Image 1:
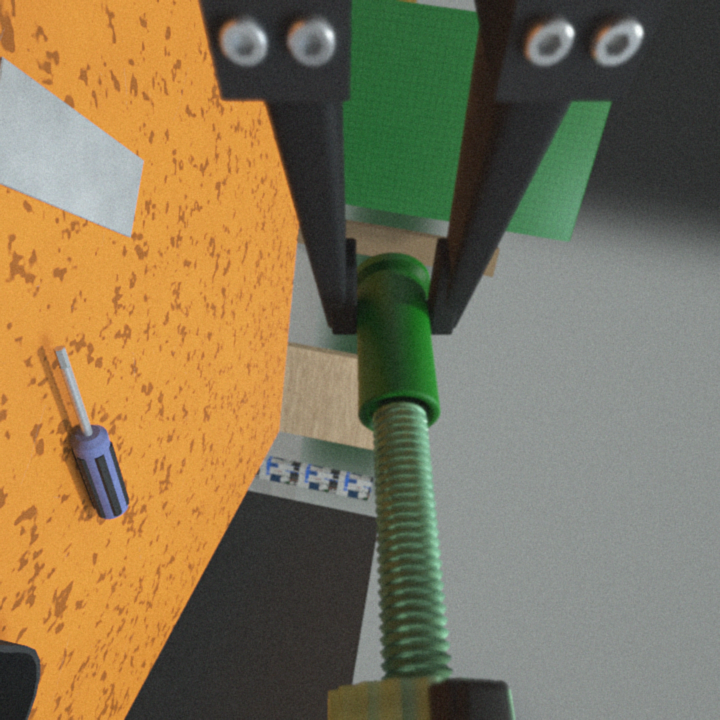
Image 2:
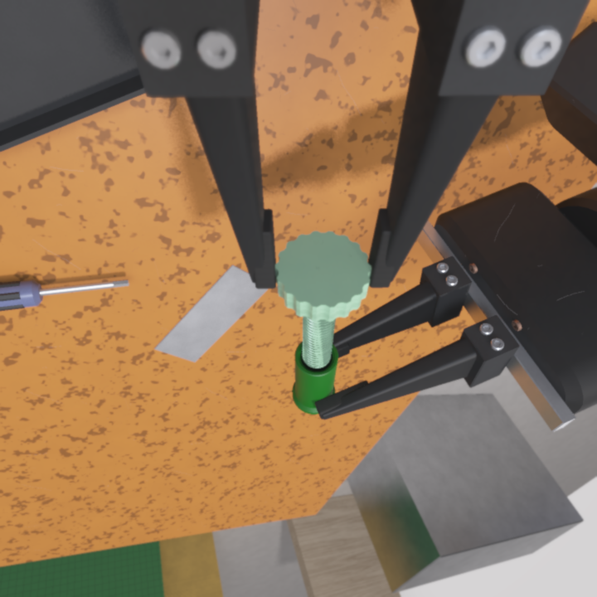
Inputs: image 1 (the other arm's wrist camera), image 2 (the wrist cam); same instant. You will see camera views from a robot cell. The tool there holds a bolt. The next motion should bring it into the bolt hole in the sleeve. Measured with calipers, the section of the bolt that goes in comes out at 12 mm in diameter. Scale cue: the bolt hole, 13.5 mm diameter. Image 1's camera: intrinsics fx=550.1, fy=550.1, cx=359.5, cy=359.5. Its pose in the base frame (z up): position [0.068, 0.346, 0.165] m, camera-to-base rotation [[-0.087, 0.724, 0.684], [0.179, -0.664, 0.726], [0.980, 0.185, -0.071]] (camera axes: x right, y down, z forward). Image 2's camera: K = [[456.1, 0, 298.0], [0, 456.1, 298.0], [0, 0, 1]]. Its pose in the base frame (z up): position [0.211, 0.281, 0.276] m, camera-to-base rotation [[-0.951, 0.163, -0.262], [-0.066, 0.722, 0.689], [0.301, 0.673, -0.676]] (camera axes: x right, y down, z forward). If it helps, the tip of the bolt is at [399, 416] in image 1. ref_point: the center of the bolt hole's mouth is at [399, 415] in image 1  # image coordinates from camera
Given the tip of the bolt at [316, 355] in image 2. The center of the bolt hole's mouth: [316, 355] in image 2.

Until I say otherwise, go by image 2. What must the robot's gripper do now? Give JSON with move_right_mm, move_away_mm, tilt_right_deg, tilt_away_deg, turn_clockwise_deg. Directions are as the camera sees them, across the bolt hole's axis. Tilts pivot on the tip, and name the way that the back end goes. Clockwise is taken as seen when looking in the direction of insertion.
{"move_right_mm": 0.0, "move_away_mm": 0.0, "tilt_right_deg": 0, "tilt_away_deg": 0, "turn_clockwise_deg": 0}
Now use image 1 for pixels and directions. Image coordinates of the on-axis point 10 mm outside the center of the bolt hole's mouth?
[402, 456]
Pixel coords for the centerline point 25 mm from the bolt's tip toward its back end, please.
[406, 526]
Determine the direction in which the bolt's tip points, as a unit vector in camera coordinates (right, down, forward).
[-0.01, -0.78, 0.63]
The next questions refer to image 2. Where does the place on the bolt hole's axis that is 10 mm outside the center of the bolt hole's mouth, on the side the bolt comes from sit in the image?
[317, 344]
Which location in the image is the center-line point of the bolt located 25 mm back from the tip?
[318, 325]
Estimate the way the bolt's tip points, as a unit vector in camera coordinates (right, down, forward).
[0.00, 0.54, 0.84]
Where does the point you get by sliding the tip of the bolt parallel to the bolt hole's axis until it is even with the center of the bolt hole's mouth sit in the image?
[316, 355]
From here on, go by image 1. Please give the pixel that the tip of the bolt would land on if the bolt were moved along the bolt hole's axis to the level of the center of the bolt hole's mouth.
[399, 415]
